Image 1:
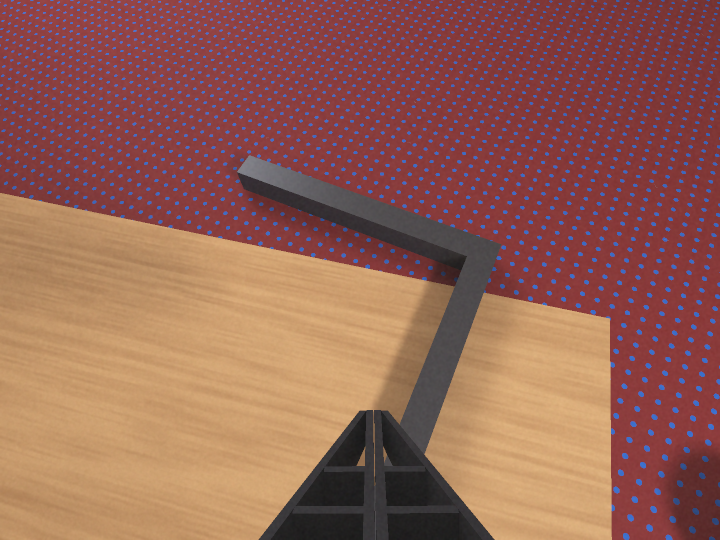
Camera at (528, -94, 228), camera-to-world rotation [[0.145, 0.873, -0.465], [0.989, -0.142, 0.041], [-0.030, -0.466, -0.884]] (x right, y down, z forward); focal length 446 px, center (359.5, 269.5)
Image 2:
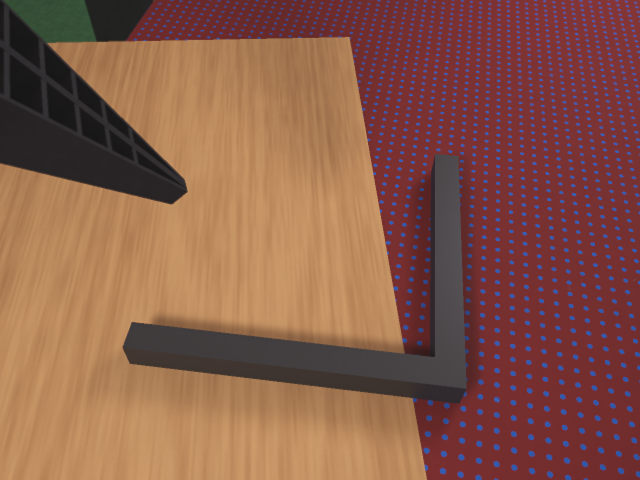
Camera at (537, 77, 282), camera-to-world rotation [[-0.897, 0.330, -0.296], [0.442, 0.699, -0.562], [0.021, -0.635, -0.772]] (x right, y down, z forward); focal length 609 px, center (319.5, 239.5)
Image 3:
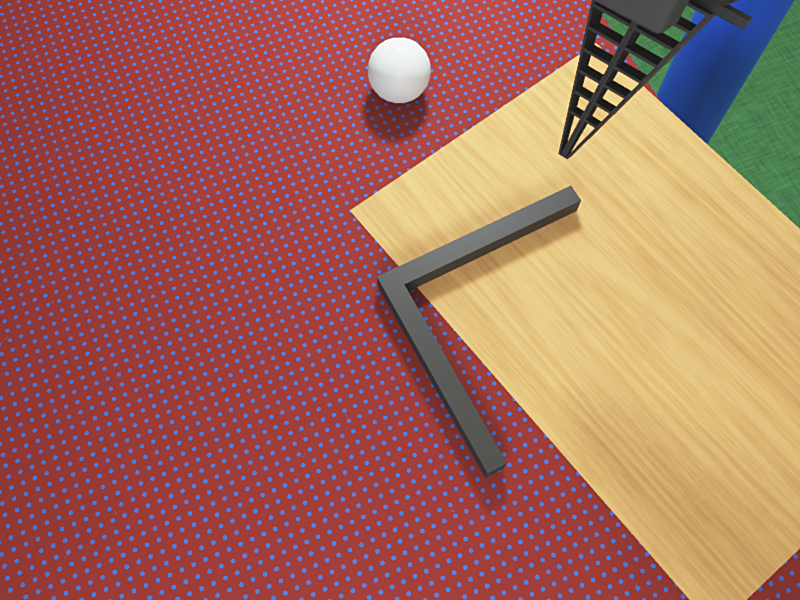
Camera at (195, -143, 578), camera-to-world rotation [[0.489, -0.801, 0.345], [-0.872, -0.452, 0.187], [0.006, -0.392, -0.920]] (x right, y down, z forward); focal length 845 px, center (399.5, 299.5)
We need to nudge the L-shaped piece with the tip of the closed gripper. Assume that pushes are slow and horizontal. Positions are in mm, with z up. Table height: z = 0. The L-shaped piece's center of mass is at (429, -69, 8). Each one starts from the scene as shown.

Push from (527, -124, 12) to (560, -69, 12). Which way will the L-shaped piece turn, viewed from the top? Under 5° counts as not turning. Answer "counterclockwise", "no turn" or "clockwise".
counterclockwise

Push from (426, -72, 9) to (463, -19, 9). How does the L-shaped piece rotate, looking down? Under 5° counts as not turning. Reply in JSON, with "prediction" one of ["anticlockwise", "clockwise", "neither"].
{"prediction": "neither"}

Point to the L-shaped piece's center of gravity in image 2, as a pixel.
(370, 306)

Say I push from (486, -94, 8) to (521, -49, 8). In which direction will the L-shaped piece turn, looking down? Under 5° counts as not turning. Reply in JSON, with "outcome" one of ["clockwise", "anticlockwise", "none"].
{"outcome": "anticlockwise"}

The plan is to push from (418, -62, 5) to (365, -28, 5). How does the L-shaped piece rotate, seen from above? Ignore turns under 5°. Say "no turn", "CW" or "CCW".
no turn

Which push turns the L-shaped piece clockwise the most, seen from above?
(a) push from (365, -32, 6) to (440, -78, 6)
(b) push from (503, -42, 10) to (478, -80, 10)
(b)

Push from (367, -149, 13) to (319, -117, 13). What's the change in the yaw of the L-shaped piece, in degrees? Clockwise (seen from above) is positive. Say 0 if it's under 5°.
15

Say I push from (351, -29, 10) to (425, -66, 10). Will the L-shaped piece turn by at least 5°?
No.

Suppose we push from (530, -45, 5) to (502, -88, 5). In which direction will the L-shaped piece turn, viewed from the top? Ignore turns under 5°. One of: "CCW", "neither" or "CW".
CW
